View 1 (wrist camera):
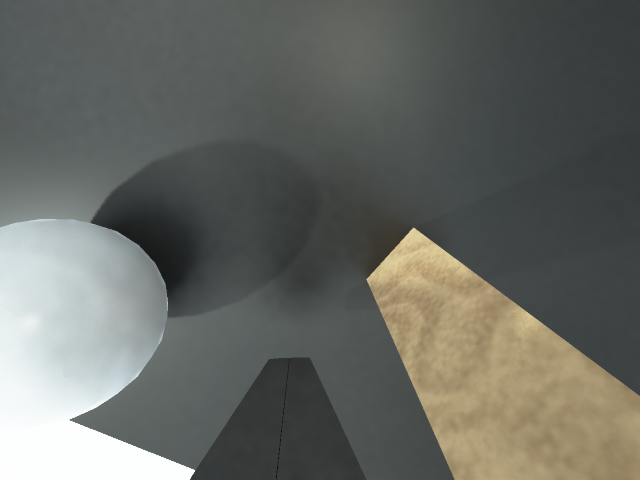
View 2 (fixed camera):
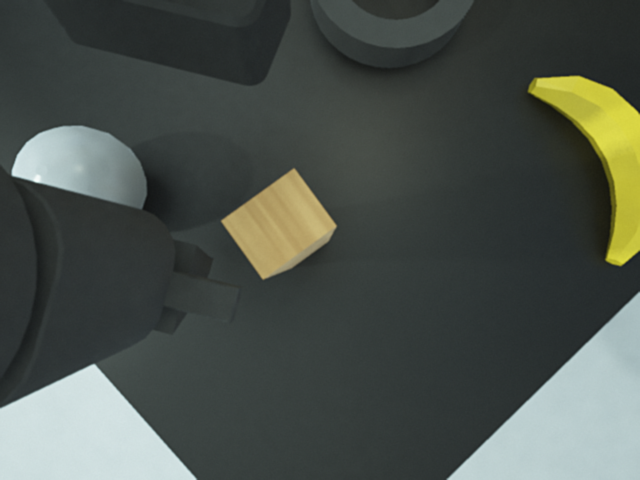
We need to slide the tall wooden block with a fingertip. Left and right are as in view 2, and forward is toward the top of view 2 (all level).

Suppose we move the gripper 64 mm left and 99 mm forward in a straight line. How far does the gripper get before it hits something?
About 46 mm
